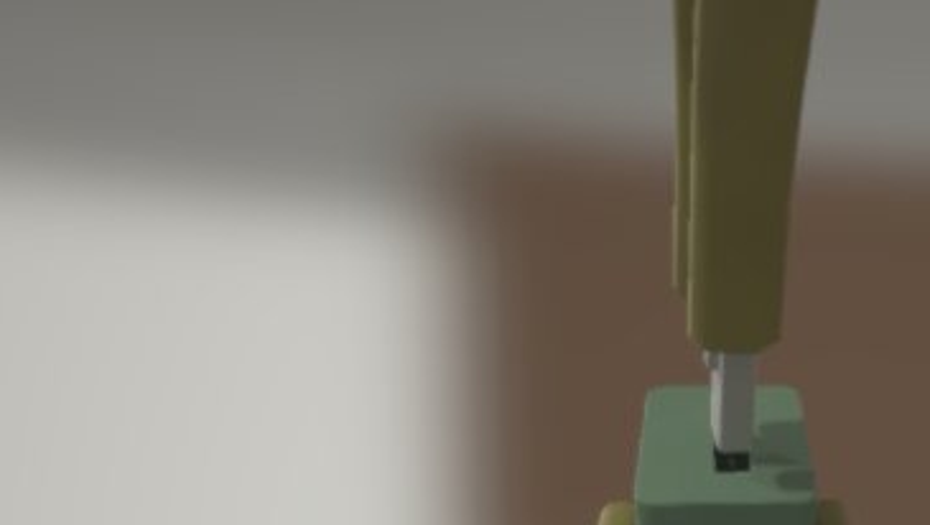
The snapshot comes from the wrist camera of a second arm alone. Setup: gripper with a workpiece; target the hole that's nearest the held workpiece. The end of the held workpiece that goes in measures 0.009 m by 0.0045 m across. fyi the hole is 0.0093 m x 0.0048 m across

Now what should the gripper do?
Tilt the workpiece's back end 3.7° left and 3.2° away from the camera, pivoting on its leading end. Roll it 7.3° clockwise, as seen from its back end. Move the workpiece 2 mm toward the camera. Then guide it straight in.

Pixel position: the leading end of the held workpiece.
[730, 438]

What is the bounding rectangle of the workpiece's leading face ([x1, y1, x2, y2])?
[710, 423, 752, 453]

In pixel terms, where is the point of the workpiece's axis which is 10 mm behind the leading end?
[733, 369]

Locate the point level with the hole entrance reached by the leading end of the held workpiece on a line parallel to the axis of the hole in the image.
[730, 450]

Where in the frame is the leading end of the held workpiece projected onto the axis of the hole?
[731, 445]

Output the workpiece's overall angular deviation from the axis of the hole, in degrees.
4.9°
